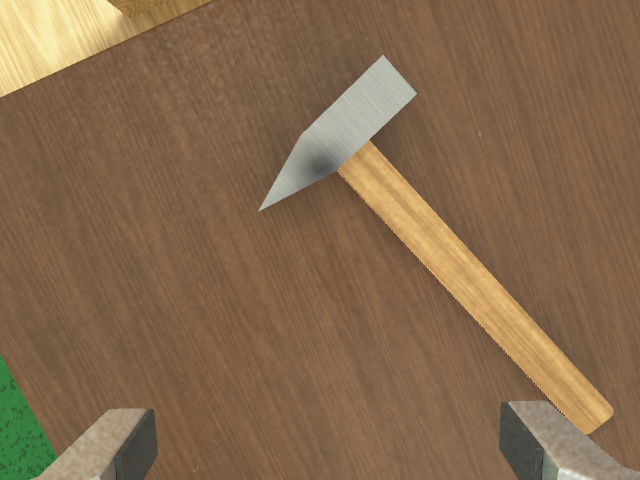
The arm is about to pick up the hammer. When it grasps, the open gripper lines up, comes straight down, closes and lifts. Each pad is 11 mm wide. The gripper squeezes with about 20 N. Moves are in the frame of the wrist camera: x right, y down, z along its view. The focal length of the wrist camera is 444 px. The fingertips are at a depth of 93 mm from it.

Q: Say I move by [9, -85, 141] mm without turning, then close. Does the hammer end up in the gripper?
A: Yes

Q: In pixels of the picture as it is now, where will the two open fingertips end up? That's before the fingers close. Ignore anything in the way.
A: [272, 155] and [408, 151]

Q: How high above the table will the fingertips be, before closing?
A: 22 mm

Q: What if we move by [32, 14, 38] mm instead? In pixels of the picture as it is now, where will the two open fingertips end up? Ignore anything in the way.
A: [312, 422] and [555, 418]

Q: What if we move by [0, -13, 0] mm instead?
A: [156, 368] and [499, 361]

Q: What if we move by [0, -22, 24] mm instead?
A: [189, 310] and [462, 304]
